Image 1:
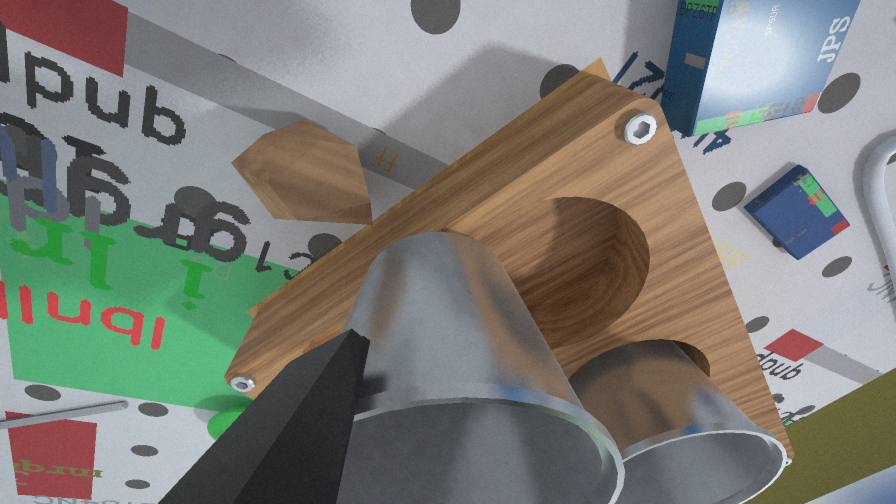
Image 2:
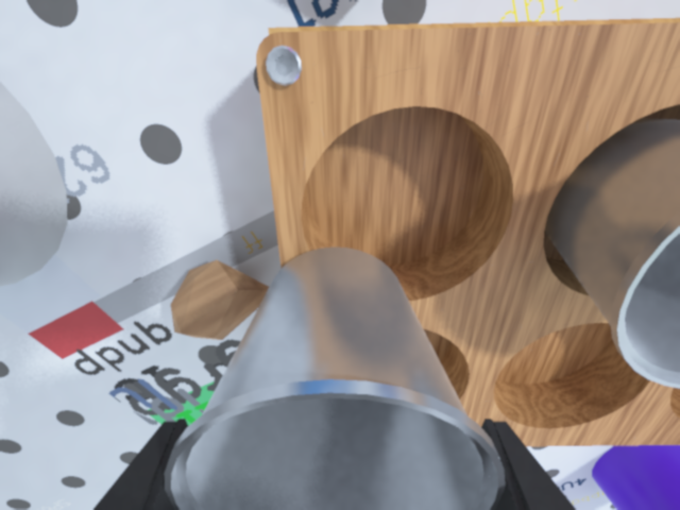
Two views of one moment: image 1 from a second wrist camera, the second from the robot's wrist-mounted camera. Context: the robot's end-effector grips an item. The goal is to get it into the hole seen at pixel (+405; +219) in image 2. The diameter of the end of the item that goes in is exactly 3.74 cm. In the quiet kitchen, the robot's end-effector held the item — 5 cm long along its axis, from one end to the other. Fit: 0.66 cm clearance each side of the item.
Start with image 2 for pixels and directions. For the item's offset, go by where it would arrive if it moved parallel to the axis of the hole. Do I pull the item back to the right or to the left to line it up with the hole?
right

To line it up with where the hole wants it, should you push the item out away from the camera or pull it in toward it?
Pull in

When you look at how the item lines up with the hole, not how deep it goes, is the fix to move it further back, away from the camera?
No
